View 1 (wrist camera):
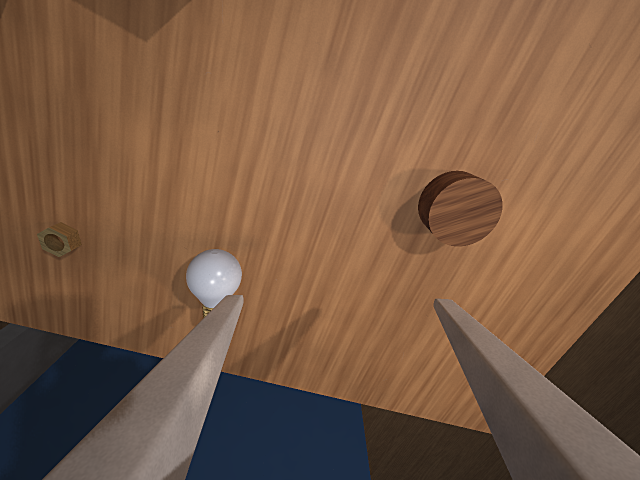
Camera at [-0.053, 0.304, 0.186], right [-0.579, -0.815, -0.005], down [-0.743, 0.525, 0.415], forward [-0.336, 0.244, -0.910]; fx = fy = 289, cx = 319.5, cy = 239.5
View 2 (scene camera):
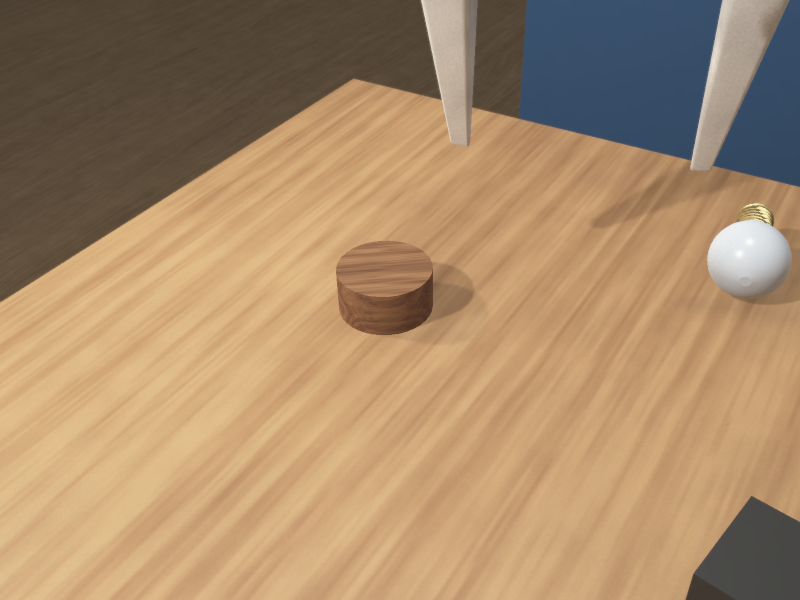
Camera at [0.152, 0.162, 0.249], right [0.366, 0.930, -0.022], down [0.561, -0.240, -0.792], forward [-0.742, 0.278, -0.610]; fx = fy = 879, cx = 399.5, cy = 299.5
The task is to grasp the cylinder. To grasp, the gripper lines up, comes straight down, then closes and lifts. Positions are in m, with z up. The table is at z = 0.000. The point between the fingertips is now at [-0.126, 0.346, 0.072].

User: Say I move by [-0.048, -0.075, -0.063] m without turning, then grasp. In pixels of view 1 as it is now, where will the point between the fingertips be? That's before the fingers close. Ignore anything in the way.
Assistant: [467, 238]

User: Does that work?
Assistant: No.
